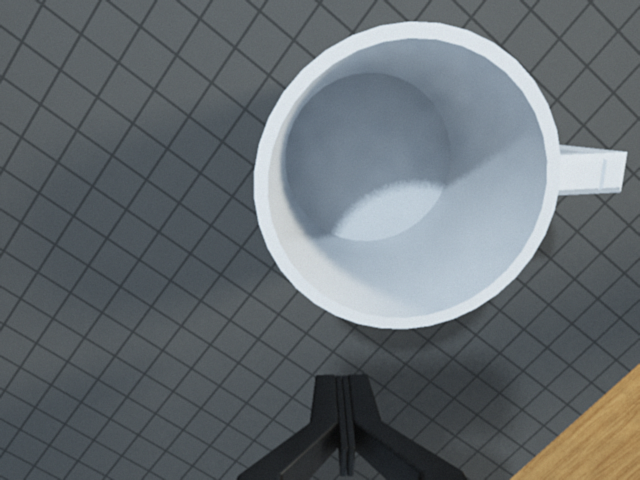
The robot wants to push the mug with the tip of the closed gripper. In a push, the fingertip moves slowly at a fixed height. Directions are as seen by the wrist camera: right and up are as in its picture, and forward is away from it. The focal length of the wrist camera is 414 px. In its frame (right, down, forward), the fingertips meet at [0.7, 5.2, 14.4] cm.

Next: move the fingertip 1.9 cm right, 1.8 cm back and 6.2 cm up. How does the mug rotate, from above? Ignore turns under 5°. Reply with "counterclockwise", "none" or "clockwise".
none

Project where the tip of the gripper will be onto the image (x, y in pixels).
[406, 207]

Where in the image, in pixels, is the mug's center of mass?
[394, 168]

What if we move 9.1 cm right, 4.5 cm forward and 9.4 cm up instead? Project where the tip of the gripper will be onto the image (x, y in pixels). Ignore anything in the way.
[536, 147]

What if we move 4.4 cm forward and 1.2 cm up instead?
[336, 326]
